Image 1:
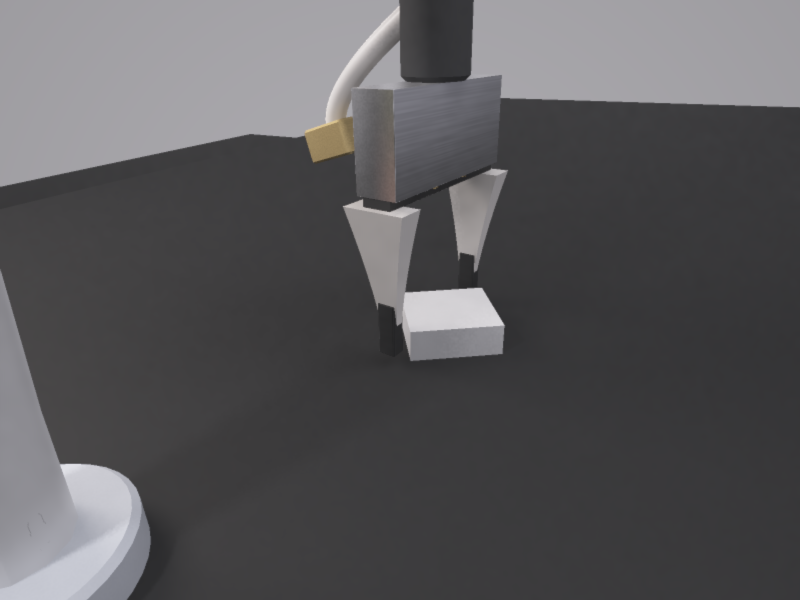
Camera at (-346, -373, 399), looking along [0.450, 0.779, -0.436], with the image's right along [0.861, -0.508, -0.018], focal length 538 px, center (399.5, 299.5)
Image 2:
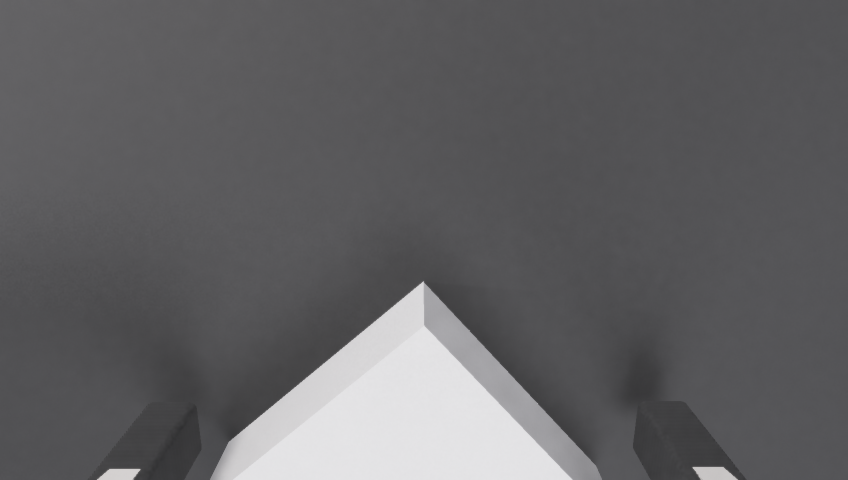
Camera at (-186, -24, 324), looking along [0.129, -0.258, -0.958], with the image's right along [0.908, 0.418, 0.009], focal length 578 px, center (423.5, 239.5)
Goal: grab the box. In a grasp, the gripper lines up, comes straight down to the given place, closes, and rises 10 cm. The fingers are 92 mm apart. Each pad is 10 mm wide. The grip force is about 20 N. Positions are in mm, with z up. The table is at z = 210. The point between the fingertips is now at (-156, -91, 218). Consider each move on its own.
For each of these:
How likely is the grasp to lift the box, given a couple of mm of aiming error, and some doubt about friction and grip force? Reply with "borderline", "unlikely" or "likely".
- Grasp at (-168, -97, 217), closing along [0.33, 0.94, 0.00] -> likely
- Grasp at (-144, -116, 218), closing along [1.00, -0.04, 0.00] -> borderline
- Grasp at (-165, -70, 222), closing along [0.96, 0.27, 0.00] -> unlikely
